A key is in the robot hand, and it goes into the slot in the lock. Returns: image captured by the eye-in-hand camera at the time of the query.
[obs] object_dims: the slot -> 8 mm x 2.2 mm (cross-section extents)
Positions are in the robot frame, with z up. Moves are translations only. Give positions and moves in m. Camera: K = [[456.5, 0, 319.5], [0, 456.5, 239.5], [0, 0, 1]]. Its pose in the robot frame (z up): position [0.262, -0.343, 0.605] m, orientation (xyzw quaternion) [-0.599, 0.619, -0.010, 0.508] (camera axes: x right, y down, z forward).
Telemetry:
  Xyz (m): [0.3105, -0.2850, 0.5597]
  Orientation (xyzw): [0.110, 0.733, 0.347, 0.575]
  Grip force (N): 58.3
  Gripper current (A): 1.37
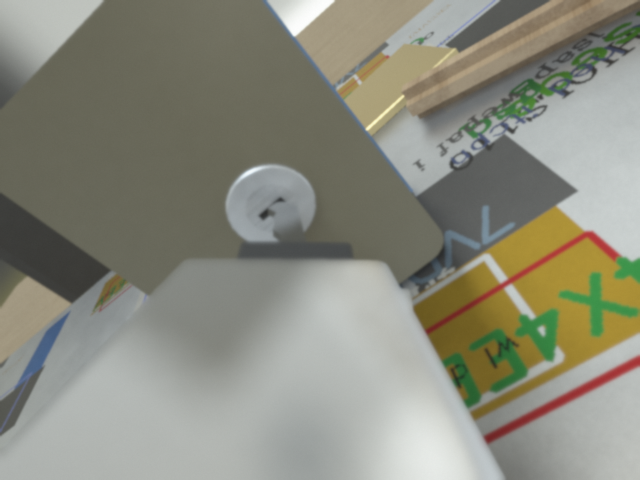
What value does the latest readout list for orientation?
[0.110, 0.733, 0.347, 0.575]
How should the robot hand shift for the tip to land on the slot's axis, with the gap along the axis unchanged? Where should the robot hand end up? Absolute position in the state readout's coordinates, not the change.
[0.3091, -0.2826, 0.5599]
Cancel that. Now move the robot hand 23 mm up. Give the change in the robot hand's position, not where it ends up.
[0.0000, 0.0000, 0.0230]
